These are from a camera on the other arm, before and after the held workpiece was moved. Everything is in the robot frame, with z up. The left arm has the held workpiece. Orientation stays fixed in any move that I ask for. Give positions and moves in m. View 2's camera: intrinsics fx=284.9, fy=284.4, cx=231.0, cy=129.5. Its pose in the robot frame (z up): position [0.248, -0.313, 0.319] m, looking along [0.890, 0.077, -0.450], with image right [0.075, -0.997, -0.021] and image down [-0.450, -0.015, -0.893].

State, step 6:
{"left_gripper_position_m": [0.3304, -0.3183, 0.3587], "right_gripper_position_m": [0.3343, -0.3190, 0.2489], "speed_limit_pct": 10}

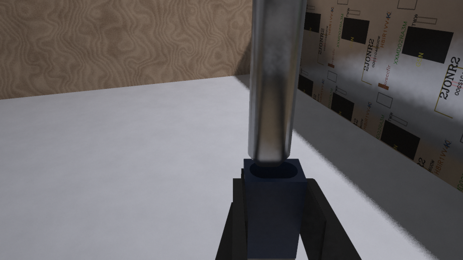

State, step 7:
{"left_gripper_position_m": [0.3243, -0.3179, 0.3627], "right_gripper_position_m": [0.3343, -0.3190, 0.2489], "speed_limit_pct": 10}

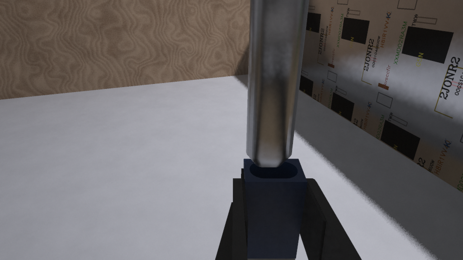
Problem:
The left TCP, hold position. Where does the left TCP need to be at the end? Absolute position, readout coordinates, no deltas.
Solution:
[0.3243, -0.3179, 0.3627]
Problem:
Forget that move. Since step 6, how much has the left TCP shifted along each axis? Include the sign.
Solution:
[-0.0061, 0.0004, 0.0040]
